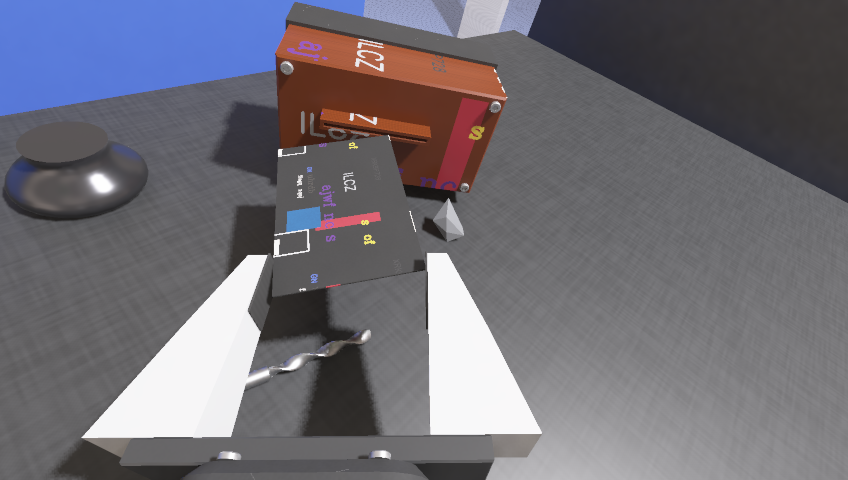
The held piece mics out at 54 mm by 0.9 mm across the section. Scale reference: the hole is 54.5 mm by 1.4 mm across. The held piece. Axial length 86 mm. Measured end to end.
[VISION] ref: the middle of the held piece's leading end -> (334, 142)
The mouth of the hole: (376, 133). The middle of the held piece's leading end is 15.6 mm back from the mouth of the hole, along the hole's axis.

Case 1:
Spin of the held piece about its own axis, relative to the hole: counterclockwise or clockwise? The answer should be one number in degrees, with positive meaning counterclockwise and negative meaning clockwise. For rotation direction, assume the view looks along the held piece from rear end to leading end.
13

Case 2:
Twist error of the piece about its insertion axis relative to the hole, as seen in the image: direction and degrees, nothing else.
counterclockwise 13°

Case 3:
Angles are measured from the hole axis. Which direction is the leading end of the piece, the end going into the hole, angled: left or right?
left

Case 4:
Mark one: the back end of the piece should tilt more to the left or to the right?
left

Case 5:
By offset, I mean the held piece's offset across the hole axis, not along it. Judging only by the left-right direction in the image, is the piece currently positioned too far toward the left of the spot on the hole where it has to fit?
Yes

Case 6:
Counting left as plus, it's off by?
20 mm
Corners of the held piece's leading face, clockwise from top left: (281, 148), (386, 135), (386, 136), (281, 150)
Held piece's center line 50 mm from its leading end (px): (343, 212)
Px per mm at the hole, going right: 1.9
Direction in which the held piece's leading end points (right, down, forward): [-0.22, -0.74, 0.64]
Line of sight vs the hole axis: 32°
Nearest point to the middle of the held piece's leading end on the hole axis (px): (375, 150)
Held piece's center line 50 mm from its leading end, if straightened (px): (323, 211)
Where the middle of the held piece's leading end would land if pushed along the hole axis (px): (337, 125)
